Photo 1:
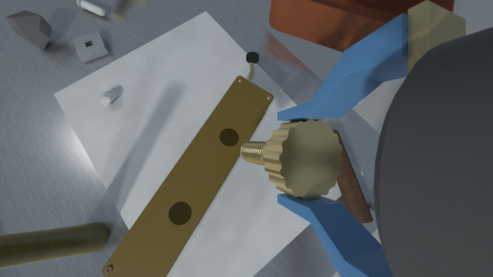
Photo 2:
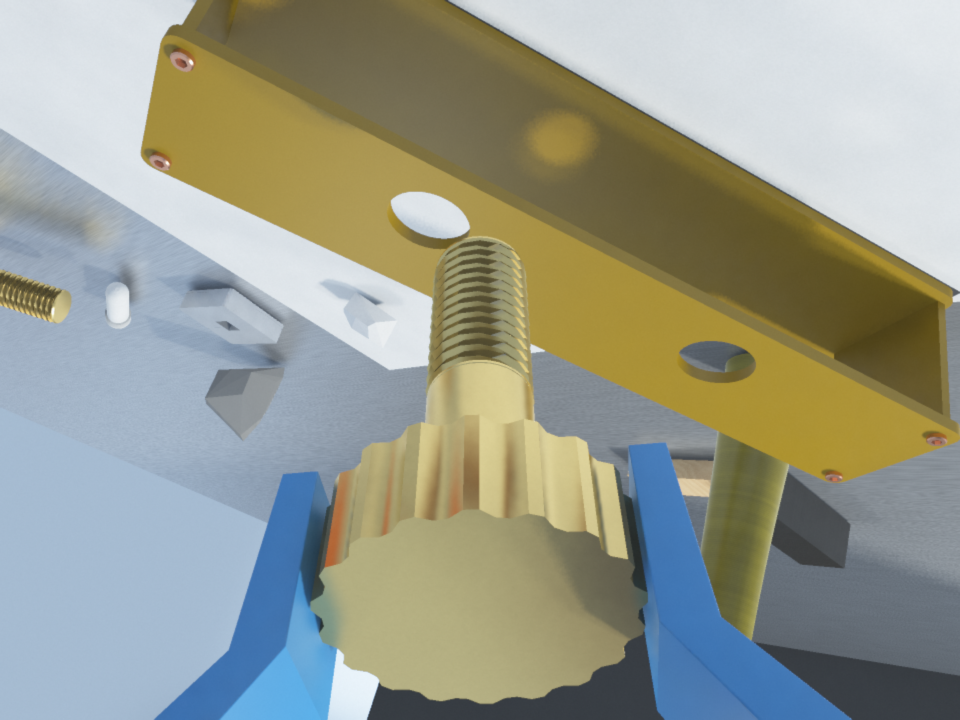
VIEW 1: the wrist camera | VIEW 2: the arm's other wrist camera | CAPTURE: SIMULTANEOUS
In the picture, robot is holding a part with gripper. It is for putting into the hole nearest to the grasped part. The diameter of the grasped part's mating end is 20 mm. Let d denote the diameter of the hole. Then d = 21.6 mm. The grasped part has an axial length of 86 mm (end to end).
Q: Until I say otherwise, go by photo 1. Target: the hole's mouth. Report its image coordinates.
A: x=229, y=136

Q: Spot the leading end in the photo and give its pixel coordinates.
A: x=249, y=151

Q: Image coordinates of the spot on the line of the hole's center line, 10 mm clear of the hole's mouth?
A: x=230, y=134

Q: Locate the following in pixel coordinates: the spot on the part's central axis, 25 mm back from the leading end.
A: x=262, y=153

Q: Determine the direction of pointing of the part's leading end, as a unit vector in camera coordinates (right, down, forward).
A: [-0.42, 0.00, 0.91]

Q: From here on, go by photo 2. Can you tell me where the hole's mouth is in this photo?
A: x=428, y=221

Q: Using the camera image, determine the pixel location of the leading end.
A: x=479, y=272

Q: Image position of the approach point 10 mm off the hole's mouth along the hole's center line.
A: x=417, y=252

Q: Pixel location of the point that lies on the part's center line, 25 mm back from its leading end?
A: x=479, y=346

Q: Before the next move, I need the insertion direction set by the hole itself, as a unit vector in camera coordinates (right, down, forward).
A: [0.23, -0.84, 0.50]

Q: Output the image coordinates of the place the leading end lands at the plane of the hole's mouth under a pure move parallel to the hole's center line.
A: x=505, y=182

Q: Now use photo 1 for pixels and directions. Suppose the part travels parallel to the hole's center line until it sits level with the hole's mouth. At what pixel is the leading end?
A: x=245, y=156

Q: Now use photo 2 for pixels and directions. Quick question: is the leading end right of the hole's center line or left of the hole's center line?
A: Right

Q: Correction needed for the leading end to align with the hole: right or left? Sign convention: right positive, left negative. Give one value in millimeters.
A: -15

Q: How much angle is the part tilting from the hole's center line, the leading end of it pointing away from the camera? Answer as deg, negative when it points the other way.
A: +21.0

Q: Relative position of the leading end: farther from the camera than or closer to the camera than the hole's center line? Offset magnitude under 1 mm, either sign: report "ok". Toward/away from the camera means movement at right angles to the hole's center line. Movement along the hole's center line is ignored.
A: Closer

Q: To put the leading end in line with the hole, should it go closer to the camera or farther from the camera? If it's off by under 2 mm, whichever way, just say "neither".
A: Farther

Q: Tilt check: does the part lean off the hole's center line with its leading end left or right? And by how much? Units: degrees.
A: 8.1 deg left

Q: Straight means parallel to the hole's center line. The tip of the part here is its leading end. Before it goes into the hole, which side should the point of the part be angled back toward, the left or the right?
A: It should be angled back toward the right.

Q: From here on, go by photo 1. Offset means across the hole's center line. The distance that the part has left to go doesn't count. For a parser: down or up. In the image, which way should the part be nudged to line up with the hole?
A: up

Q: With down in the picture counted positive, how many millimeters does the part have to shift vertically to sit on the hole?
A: -21 mm
